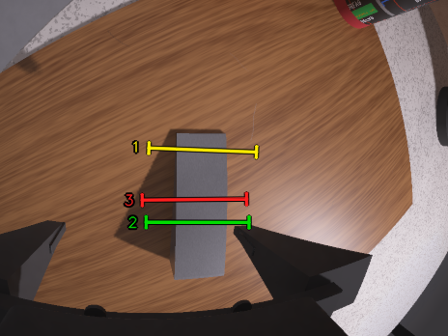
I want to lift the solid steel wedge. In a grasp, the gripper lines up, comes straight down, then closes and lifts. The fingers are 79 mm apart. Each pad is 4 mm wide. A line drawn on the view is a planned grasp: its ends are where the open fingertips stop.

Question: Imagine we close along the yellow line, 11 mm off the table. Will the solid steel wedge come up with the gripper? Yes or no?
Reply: No
